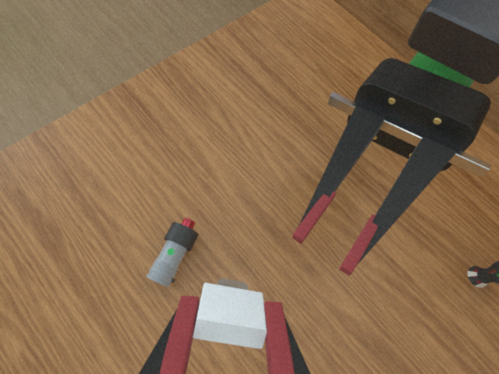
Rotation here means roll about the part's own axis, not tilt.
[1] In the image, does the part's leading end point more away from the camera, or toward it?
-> away
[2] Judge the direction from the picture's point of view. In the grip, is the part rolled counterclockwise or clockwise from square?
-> clockwise
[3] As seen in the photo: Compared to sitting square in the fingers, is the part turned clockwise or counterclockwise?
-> clockwise
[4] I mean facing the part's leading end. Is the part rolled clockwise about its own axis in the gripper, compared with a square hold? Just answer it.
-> no
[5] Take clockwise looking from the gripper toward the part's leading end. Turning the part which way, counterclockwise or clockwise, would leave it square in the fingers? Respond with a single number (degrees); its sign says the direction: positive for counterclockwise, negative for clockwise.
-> +7
